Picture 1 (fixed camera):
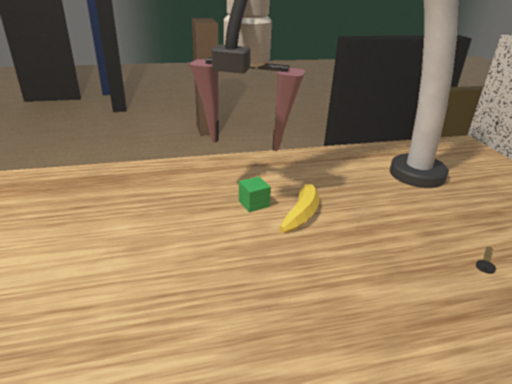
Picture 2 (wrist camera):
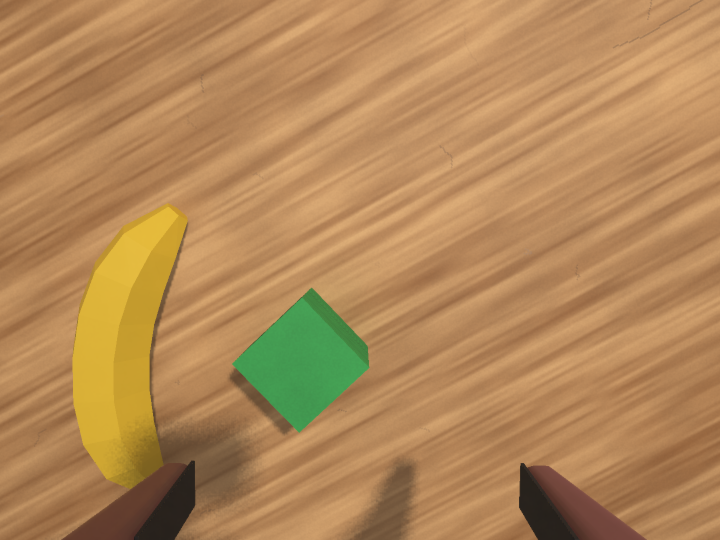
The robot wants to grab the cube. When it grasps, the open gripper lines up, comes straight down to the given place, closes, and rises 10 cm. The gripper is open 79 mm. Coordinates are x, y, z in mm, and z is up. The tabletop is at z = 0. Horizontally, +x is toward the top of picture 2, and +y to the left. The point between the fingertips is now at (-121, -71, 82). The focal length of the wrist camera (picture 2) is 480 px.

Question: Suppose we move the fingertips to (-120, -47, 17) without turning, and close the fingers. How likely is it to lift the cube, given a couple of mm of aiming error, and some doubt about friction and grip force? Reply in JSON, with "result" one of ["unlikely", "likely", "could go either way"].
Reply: {"result": "unlikely"}

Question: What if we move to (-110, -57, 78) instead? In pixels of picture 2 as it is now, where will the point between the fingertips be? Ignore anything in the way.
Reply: (304, 433)

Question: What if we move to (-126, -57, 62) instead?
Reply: (310, 466)
